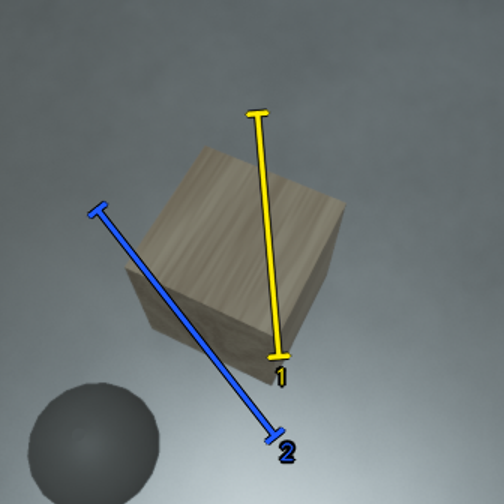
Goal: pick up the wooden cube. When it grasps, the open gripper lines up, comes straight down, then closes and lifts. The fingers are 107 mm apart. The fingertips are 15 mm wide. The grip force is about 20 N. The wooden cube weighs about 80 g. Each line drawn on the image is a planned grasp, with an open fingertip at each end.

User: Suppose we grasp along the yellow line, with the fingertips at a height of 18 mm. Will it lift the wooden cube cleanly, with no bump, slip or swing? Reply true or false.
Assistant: false
